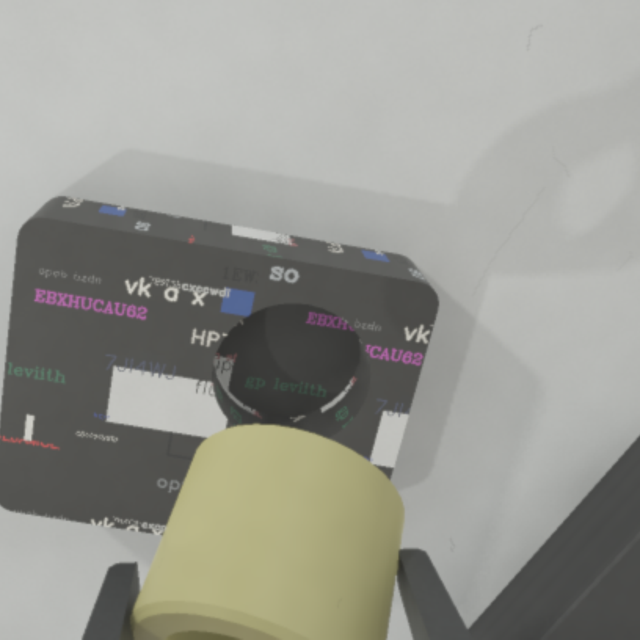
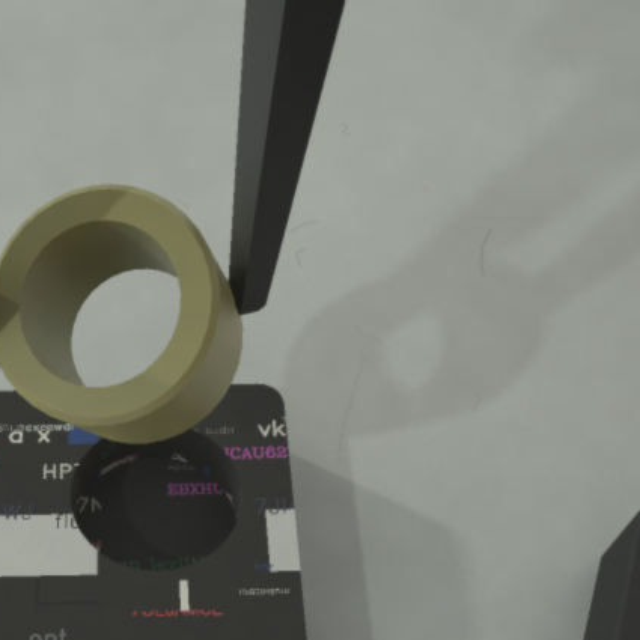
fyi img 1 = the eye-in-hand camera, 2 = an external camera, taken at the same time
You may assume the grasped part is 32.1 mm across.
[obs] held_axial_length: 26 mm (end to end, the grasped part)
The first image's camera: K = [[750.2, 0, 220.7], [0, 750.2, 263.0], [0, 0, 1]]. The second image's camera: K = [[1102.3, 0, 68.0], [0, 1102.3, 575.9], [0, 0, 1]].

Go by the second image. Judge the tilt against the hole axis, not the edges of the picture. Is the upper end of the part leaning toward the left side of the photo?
Yes
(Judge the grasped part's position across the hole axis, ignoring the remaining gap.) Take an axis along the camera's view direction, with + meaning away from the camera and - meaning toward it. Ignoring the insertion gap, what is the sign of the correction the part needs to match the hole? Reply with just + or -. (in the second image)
-
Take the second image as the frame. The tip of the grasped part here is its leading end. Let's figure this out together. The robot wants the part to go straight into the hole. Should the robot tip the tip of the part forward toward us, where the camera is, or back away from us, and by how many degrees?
Forward toward us, 28 degrees.
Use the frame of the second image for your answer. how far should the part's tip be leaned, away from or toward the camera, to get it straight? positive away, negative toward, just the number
-28°
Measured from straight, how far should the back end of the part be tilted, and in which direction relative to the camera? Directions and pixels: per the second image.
28°, away from the camera
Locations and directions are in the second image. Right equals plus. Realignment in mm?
3.2 mm
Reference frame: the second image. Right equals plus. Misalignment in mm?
-3.2 mm
